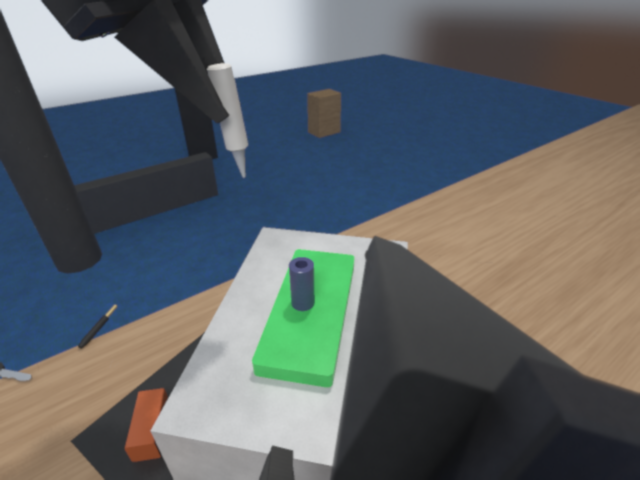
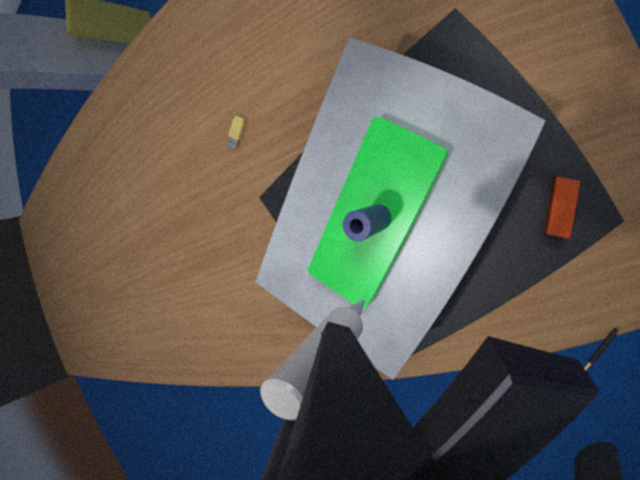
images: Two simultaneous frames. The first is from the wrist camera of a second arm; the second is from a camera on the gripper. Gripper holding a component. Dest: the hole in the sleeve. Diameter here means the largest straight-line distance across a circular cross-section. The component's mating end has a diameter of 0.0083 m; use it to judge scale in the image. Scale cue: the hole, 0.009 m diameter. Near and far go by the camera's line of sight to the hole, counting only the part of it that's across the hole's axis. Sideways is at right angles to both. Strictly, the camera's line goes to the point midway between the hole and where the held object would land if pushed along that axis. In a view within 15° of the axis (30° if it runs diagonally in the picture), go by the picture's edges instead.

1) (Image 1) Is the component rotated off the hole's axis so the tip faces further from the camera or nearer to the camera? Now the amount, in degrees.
2.6° nearer
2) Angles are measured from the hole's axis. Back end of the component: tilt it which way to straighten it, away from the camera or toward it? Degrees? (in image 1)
Toward the camera, 2.6°
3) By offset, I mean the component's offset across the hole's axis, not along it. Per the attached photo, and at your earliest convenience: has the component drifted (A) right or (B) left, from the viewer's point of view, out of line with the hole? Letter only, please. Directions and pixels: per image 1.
B
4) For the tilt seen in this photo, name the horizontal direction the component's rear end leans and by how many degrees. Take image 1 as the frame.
Left, 5.2°
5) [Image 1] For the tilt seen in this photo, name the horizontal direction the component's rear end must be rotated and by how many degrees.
Right, 5.2°
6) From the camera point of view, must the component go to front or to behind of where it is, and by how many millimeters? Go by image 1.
To front, 13.8 mm
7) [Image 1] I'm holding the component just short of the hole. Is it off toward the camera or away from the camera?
It's off away from the camera.
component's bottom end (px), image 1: [244, 176]
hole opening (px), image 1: [301, 264]
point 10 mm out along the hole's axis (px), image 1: [300, 252]
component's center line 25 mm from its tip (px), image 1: [235, 138]
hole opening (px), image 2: [356, 226]
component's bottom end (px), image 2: [363, 301]
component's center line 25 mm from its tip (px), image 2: [339, 330]
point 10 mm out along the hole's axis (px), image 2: [349, 229]
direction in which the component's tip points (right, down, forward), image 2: [0.41, -0.25, 0.88]
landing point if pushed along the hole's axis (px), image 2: [407, 261]
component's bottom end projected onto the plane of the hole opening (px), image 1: [254, 256]
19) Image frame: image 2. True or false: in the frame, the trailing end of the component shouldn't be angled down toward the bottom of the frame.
True
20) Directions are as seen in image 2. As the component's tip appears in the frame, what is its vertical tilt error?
Tip tilted up
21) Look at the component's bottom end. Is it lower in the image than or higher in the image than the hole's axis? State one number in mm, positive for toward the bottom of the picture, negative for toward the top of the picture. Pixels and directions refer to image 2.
31.8
